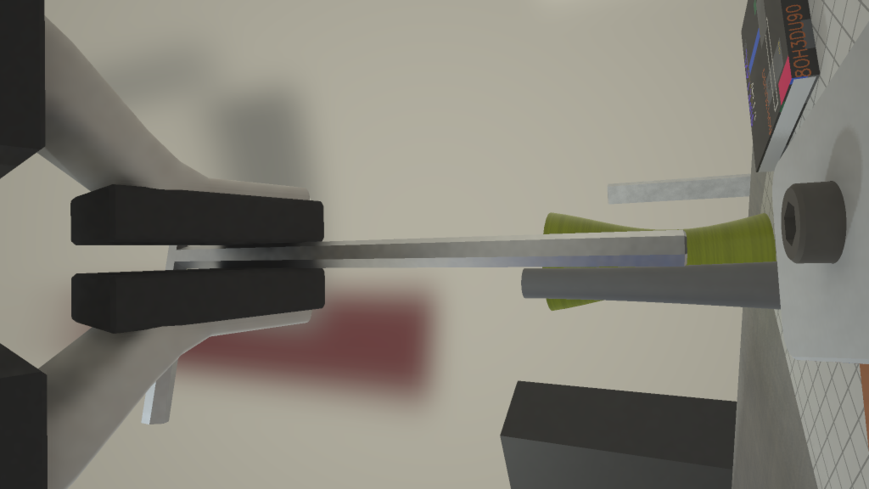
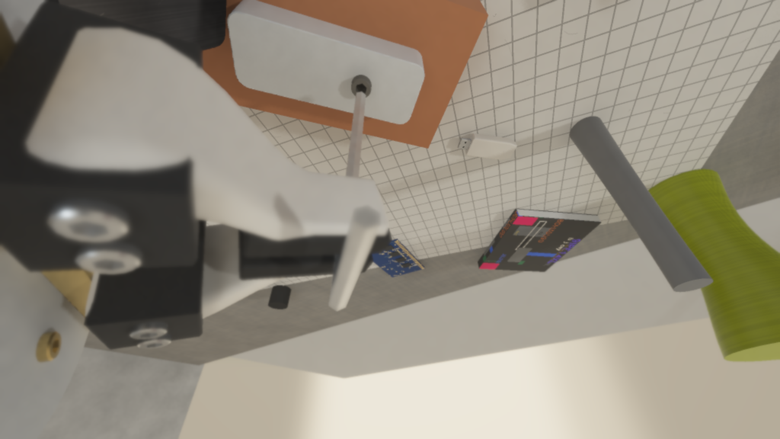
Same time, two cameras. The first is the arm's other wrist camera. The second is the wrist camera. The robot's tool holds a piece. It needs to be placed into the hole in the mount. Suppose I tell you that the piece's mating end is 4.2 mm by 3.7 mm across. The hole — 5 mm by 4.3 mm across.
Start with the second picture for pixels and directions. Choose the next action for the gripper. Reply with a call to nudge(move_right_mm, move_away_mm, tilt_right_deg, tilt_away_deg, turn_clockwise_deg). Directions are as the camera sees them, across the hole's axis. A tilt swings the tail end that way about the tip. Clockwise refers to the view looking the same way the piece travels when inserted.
nudge(-0.1, 2.4, 0, 0, -1)
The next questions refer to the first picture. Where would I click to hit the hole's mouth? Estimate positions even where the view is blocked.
(789, 223)
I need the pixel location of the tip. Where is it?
(686, 247)
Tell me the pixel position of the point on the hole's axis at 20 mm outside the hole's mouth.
(592, 230)
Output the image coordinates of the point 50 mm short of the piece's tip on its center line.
(326, 254)
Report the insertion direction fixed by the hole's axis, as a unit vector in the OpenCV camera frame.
[0.91, -0.02, -0.41]
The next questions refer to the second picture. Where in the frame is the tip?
(360, 96)
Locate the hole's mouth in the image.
(361, 89)
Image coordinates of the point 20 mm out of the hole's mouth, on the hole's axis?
(358, 116)
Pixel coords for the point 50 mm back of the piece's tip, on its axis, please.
(350, 188)
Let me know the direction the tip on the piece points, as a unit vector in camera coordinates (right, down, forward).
[-0.02, -0.80, 0.60]
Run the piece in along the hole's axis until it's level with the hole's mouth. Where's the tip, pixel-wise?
(362, 83)
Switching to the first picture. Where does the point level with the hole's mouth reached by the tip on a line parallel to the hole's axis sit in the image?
(791, 245)
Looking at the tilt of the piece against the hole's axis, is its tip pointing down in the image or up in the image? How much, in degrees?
0°
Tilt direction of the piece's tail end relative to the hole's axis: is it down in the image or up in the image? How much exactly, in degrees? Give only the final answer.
0°
